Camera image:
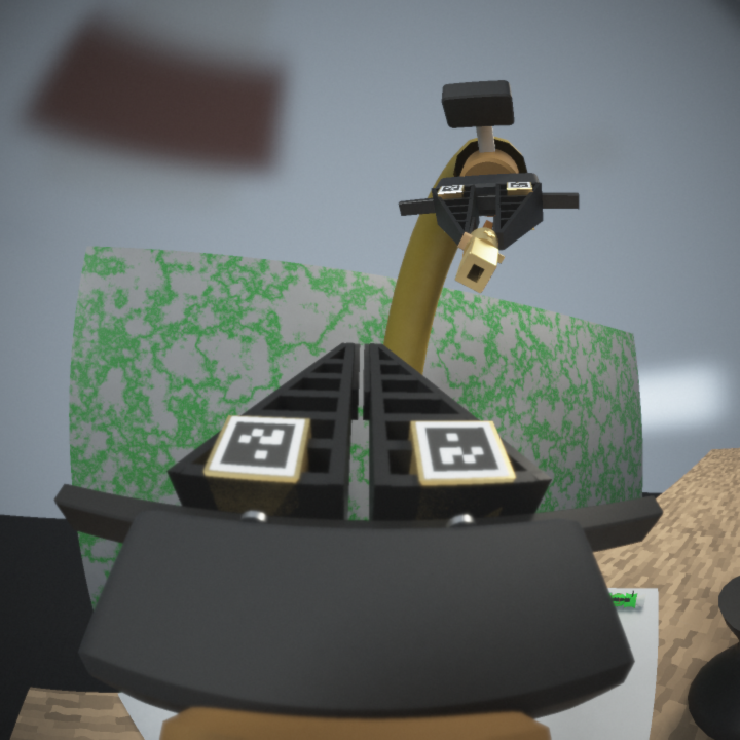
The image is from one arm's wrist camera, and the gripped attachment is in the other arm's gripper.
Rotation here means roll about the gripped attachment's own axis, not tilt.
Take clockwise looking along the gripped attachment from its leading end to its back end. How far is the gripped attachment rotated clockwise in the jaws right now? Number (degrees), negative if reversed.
32
